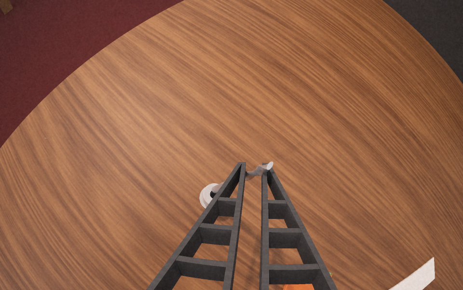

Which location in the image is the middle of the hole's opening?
(214, 194)
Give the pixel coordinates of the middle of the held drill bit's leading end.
(214, 189)
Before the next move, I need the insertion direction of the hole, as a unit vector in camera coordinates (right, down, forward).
[-0.16, 0.36, 0.92]
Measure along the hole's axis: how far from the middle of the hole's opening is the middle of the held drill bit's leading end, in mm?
Hard to tell from nearly end-on: about 0 to 12 mm. A look from the side would help.
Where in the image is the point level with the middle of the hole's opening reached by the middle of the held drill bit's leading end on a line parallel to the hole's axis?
(214, 190)
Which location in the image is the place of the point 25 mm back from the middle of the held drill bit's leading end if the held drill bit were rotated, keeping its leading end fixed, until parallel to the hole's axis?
(218, 181)
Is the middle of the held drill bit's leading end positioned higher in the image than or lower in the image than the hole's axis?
higher
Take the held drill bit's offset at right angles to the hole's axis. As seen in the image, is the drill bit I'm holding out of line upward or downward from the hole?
upward
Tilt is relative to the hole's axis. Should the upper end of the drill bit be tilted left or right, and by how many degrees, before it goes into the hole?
Left, 15 degrees
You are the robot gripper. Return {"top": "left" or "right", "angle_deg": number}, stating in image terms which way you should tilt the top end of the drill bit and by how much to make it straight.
{"top": "left", "angle_deg": 15}
